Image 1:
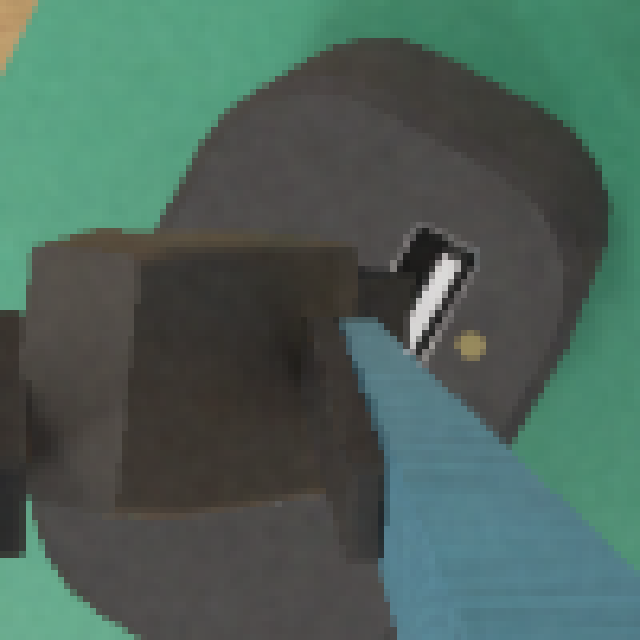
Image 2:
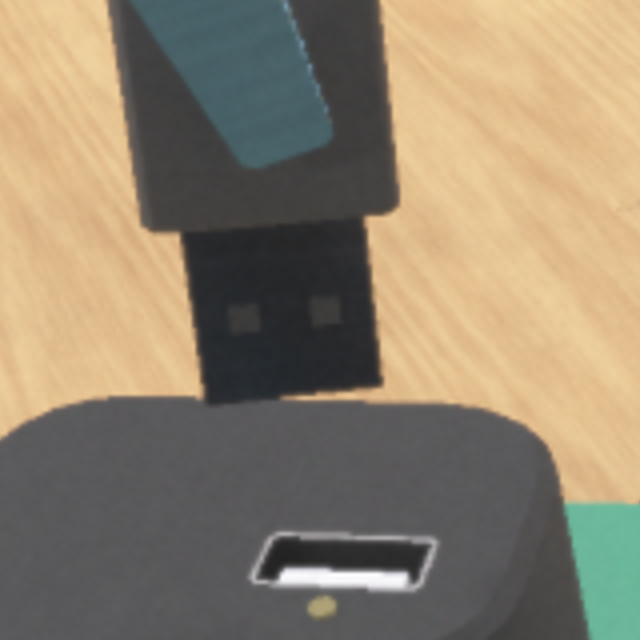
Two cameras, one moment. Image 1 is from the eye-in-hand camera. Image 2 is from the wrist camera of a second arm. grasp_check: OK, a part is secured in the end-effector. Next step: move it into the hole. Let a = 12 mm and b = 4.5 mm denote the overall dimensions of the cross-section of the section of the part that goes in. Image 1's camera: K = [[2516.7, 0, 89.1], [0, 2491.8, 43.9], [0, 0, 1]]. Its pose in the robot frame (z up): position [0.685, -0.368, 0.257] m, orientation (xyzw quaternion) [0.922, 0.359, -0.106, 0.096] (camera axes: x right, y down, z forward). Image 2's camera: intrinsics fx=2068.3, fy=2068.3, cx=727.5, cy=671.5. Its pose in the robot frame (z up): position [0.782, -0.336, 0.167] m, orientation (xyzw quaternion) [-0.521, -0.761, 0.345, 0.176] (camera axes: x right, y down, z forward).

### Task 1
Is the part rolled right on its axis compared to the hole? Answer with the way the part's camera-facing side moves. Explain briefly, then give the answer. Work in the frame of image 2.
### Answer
Across its tip, its midline runs from [203, 398] to [381, 380]
Matched to the hole, that would run from [210, 387] to [376, 390]
So it's rolled about 25° right
=> yes
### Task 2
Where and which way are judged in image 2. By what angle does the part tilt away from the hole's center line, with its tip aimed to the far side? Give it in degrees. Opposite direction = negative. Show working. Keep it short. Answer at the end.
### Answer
If it were straight, the part would be seen about 56° from end-on
It's seen about 74° from end-on
Its rear end leans 74 - 56 = 18° to the far side, so its tip points to the near side
=> -18
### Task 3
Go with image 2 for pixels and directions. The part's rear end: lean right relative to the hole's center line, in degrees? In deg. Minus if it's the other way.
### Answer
9
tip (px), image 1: [379, 354]
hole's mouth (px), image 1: [410, 309]
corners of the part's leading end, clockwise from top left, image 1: [359, 266], [416, 274], [400, 444], [342, 434]
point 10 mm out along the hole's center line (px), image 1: [390, 337]
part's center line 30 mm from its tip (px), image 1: [151, 371]
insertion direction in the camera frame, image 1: [0.27, -0.10, 0.96]
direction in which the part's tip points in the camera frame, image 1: [0.55, 0.07, 0.83]
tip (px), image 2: [293, 389]
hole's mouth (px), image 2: [344, 561]
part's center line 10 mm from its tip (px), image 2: [274, 243]
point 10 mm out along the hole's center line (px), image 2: [312, 455]
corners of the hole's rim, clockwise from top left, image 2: [274, 536], [433, 542], [416, 587], [253, 580]
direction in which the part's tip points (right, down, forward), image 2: [0.04, 0.91, 0.41]
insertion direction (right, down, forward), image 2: [0.09, 0.71, 0.70]
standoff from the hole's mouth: 15.8 mm
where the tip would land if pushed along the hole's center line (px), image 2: [344, 562]
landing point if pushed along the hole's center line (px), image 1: [411, 309]
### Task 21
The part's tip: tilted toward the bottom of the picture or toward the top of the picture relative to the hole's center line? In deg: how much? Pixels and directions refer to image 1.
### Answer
down, 9°
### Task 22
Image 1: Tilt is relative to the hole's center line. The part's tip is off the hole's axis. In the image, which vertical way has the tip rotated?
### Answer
Down
